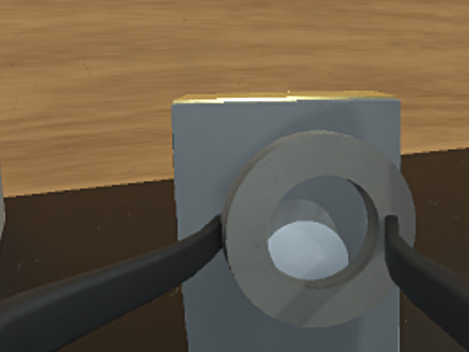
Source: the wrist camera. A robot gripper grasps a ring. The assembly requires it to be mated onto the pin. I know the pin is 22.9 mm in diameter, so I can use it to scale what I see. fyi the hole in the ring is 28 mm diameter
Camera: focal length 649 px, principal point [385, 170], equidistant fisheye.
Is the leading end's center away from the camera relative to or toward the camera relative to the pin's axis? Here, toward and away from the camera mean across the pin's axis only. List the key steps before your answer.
Leading end at [314, 225], pin at [304, 263]
Gap along the axis ≈ 4.9 mm
Pushed straight on, it lands at [313, 221]
Its miss has a component of 38.3 px toward the camera
Scale that way ≈ 3.75 px/mm
Offset = 38.3 / 3.75 = 10.2 mm
Answer: Toward
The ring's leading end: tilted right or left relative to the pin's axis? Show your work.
Leading end at [314, 225]
10 mm back along its center line: [327, 235]
If it were straight, that would be at [318, 236]
The difference has a component of 8.4 px right
At about 4.29 px/mm, that's 8.4 / 4.29 = 2.0 mm
Its rear end leans asin(2.0 / 10) = 12° that way, so its leading end points left
Answer: Left
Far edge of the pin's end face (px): [317, 303]
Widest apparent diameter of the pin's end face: 88 px
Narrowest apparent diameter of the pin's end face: 83 px
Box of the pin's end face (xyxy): [260, 221, 348, 305]
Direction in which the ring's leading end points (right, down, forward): [-0.39, -0.15, 0.91]
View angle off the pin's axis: 18°
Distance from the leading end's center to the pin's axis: 11.5 mm
